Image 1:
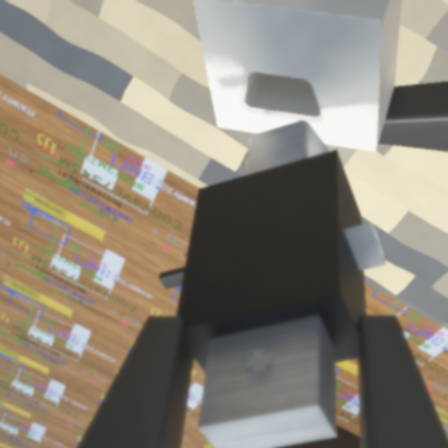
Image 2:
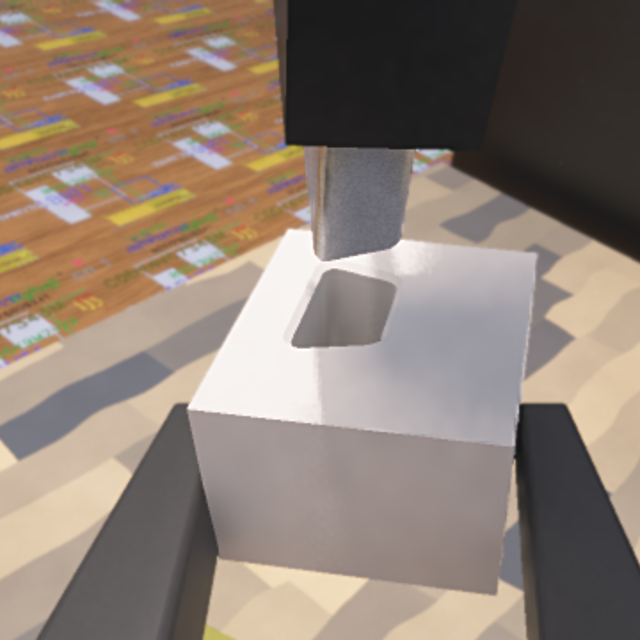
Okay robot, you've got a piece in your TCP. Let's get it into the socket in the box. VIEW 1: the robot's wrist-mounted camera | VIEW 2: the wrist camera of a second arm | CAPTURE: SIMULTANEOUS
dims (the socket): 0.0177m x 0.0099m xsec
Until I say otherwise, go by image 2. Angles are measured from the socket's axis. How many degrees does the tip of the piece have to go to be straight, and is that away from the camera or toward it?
16°, toward the camera
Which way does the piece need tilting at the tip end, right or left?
Right
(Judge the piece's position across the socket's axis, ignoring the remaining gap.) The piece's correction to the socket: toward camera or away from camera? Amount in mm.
Away from camera, 5.9 mm.
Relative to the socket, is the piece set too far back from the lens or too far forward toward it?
Too far forward toward the lens, 5.9 mm.
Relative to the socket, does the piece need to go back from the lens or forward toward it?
Back from the lens, 5.9 mm.
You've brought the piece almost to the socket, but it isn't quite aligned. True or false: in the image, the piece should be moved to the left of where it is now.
True
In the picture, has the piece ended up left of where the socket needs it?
No
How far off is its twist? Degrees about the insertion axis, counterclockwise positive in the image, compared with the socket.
+18
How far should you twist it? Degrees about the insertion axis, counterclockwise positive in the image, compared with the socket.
-18
